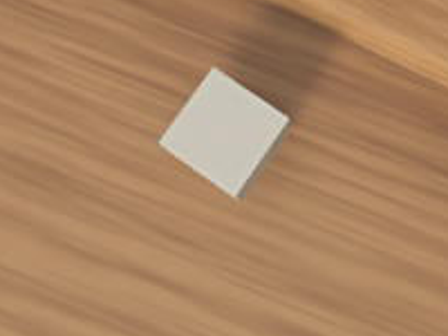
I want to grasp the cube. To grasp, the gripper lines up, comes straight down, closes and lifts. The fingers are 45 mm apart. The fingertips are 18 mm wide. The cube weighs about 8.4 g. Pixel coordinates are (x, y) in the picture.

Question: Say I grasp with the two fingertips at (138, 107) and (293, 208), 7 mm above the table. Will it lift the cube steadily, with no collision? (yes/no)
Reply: yes
